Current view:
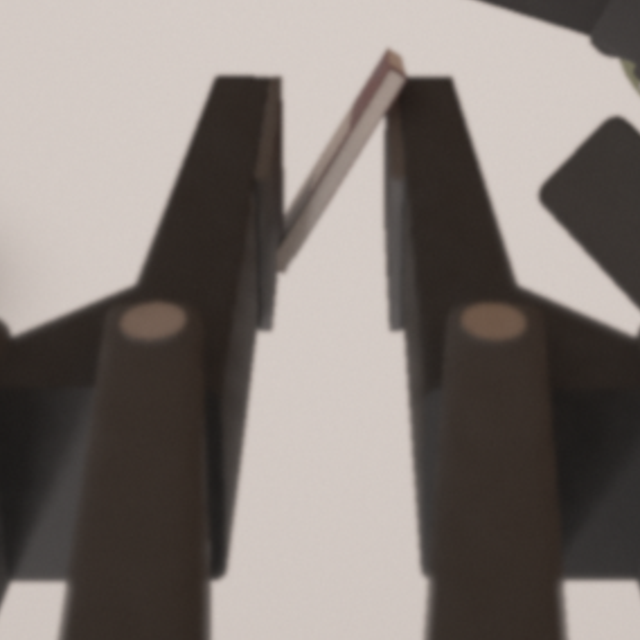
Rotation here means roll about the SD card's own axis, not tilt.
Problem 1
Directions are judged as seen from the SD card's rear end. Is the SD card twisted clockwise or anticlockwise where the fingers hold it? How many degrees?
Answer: 32° clockwise
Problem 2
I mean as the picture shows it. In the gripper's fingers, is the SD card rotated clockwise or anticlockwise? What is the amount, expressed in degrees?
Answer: 32° clockwise
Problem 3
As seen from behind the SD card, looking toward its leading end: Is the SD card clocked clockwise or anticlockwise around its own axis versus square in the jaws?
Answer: Clockwise
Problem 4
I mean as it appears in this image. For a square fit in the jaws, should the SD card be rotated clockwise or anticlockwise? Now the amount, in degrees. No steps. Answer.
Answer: 32° anticlockwise
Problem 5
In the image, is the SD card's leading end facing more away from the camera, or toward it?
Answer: Away
